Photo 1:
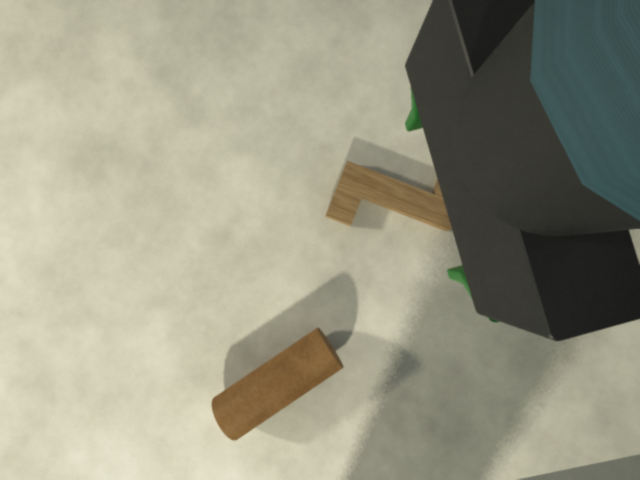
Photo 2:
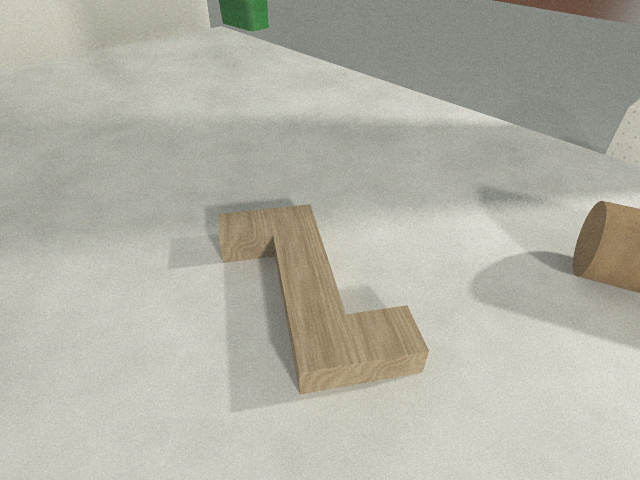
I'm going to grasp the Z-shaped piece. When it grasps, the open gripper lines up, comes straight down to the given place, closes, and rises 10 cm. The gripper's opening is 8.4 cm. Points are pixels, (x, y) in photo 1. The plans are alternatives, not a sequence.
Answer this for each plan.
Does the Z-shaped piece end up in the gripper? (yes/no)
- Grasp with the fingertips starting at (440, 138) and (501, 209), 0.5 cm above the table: no
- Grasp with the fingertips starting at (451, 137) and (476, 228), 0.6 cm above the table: no
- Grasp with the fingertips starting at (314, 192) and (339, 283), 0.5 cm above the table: no
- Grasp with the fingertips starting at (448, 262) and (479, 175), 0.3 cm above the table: no
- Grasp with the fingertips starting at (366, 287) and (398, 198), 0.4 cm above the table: no
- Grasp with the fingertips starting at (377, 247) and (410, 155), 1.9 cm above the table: no
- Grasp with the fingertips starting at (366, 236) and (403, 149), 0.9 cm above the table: yes
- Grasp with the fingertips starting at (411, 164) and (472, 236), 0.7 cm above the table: yes
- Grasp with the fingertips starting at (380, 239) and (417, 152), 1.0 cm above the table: yes
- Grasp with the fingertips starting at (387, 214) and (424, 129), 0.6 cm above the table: yes
